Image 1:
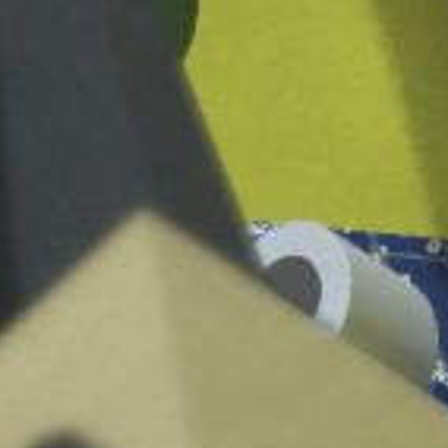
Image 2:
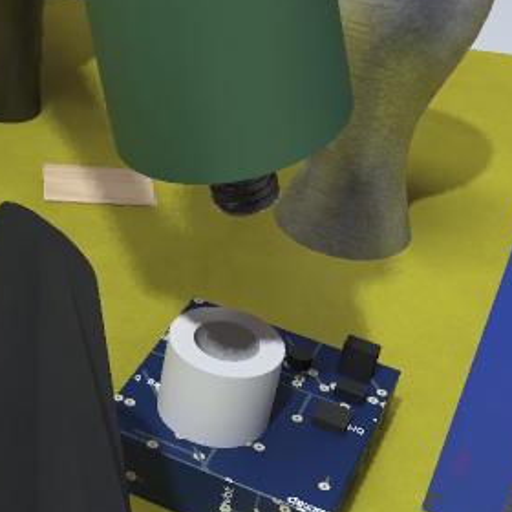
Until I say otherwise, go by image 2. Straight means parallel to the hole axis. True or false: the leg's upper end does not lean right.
true
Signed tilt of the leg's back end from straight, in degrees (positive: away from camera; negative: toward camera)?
-6°
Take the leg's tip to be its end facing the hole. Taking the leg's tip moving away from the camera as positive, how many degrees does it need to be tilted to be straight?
-6°
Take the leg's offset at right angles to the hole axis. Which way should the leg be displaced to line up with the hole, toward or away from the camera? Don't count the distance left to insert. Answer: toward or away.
away
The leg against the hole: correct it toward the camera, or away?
away
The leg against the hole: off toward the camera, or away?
toward the camera
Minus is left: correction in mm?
1.4 mm
